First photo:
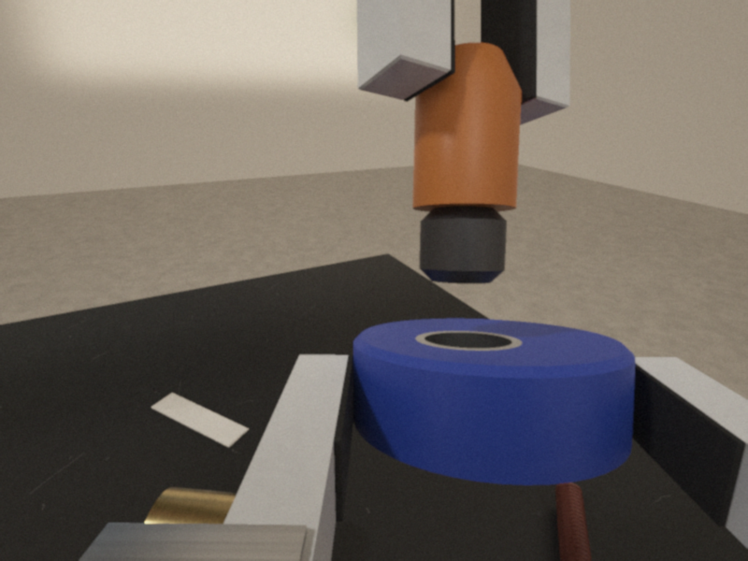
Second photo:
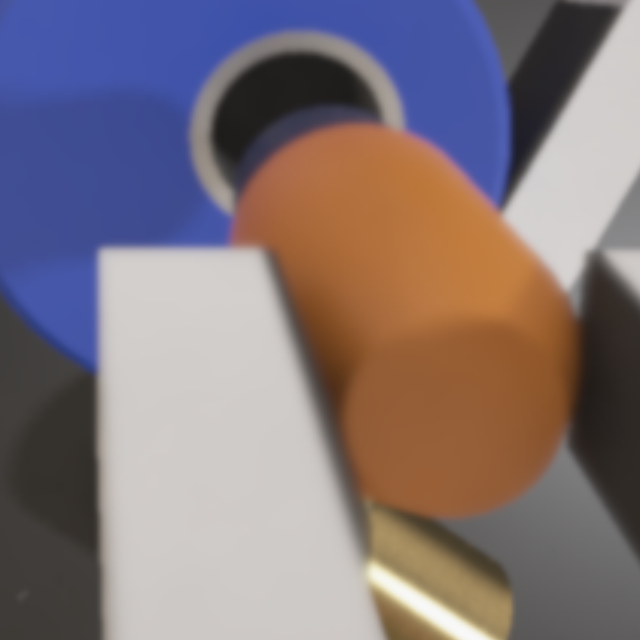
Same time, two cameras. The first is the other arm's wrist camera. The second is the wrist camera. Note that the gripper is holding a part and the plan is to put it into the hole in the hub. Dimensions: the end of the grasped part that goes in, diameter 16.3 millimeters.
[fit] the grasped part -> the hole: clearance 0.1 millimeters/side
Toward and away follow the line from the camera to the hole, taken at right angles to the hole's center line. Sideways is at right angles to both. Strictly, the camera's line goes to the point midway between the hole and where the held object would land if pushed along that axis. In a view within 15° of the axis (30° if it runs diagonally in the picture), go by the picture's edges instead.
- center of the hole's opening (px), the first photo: x=467, y=339
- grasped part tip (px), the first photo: x=460, y=281
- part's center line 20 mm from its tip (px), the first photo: x=464, y=176
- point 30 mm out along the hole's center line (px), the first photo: x=470, y=183
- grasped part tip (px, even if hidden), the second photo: x=323, y=190
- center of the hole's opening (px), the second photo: x=296, y=134
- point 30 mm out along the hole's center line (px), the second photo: x=362, y=256
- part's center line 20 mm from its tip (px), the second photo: x=373, y=276
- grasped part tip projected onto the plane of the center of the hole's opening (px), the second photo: x=302, y=150
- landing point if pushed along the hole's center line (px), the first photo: x=459, y=338
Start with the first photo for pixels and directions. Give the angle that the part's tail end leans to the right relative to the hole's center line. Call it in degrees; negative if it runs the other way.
+1
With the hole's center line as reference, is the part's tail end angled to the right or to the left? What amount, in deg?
1° right
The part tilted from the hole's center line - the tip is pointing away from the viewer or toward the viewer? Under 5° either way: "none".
none
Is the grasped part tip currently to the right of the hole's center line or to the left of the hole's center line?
left
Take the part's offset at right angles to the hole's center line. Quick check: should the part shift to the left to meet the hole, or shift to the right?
It should shift to the right.
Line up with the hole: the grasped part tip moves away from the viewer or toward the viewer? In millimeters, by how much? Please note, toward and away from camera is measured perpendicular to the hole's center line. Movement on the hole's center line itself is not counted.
0.8 mm toward
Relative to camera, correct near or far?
Near
